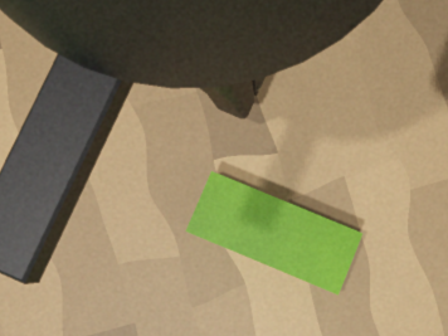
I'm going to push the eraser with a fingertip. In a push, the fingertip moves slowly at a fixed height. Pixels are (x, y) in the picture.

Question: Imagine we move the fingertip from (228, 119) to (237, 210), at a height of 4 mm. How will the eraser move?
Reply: It slides, and turns counterclockwise by about 30° (seen from above).
